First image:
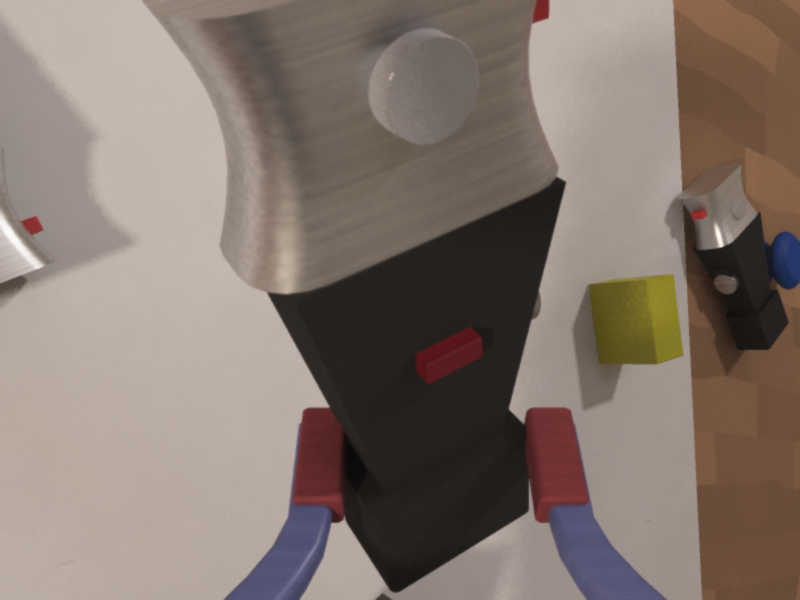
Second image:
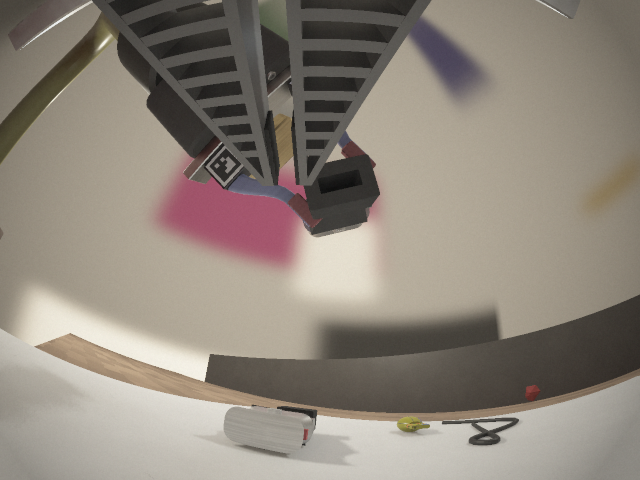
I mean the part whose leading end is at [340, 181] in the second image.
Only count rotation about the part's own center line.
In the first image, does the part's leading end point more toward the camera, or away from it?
Away
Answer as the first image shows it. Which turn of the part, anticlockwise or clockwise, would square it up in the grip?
Clockwise
